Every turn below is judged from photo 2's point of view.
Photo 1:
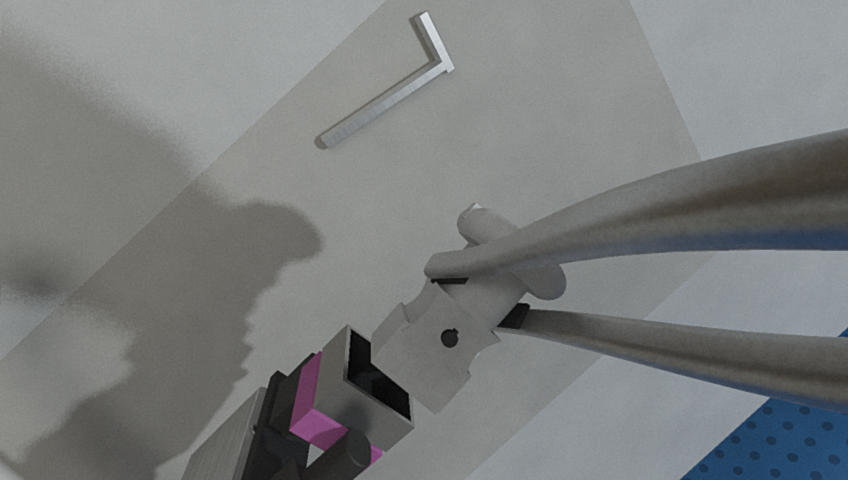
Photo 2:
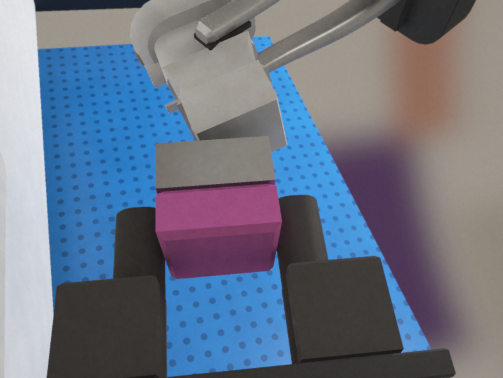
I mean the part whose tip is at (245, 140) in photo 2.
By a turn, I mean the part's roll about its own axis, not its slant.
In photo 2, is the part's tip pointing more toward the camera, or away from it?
Toward
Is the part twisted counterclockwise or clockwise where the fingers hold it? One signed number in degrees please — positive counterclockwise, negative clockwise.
12
